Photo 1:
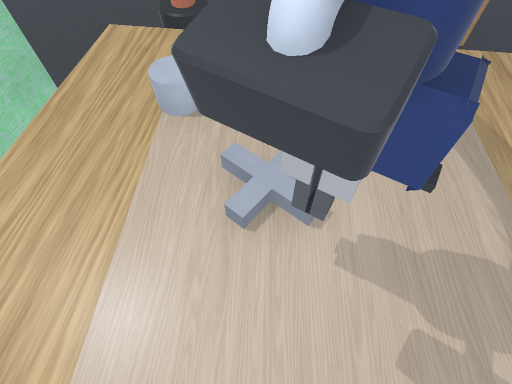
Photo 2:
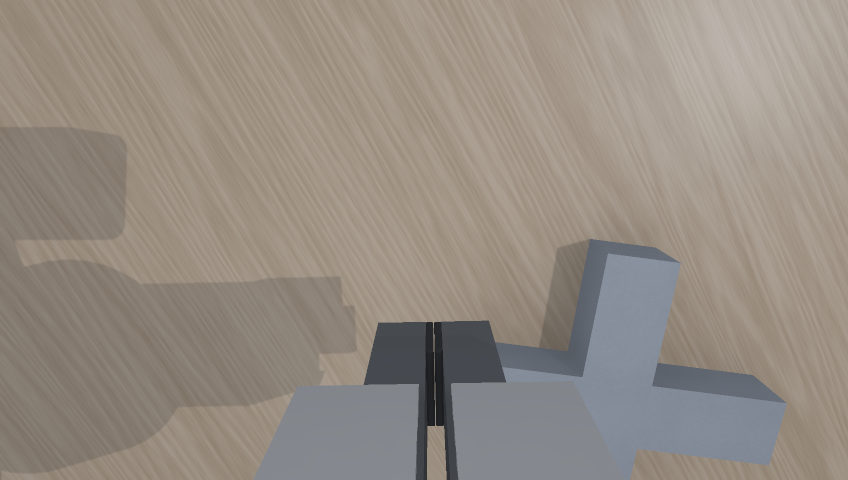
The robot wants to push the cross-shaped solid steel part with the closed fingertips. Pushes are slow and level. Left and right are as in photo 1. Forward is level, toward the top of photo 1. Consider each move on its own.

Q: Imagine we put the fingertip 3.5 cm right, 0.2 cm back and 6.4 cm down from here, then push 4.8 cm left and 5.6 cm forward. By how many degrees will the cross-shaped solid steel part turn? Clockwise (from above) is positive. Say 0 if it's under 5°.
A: 0

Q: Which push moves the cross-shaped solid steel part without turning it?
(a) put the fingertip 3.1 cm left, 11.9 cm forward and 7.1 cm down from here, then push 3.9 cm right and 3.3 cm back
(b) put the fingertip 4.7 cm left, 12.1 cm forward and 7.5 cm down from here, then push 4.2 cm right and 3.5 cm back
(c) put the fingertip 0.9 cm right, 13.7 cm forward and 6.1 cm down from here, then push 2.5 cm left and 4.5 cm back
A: (c)

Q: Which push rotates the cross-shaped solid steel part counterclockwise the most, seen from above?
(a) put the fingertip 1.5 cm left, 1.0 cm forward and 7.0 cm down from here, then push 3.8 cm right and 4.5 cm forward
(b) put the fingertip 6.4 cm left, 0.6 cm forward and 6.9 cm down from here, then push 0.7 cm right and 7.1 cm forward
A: (a)
